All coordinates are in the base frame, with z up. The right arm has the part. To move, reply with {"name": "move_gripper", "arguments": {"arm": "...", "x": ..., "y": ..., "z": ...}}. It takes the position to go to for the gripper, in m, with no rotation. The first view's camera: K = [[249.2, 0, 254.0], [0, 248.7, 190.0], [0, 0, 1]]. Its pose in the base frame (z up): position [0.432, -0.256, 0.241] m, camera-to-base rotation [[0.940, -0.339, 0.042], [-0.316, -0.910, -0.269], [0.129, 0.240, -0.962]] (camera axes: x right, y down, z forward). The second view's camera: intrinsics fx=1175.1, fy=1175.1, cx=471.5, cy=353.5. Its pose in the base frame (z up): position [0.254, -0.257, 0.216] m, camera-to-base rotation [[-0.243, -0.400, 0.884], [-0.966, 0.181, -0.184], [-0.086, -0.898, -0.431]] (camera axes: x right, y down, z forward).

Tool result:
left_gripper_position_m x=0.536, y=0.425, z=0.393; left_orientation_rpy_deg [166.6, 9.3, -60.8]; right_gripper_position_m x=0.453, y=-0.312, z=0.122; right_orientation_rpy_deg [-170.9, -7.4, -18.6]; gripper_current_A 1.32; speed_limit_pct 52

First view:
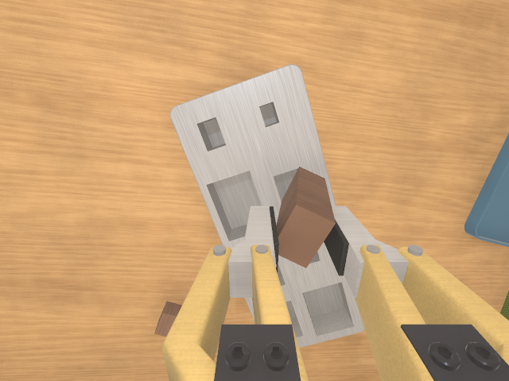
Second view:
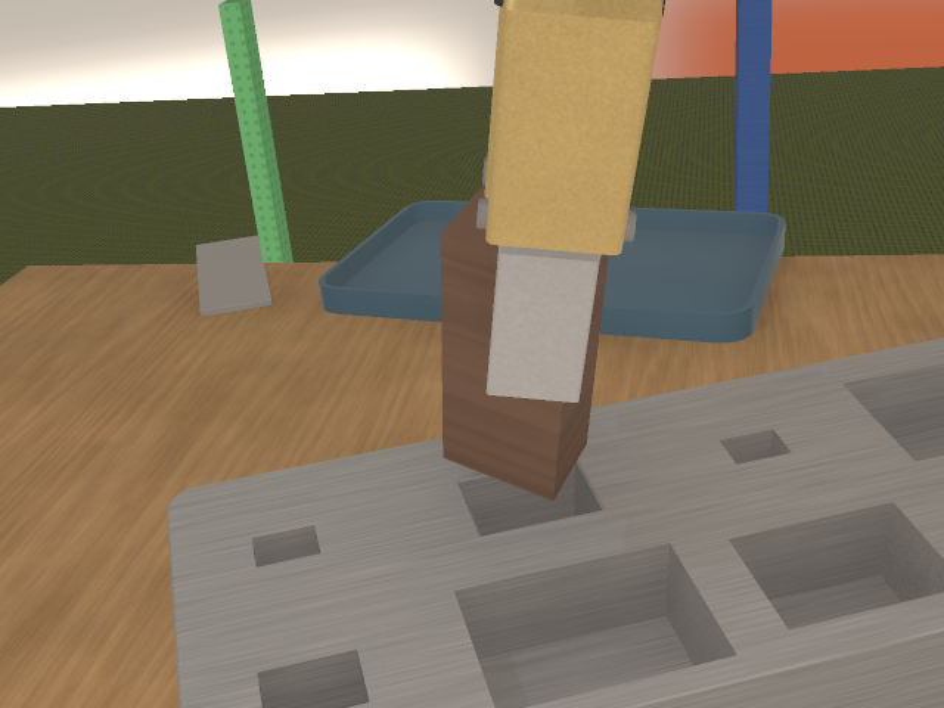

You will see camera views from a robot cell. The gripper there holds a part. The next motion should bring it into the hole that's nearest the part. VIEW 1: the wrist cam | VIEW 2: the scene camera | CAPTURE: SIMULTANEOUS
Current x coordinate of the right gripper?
0.453 m
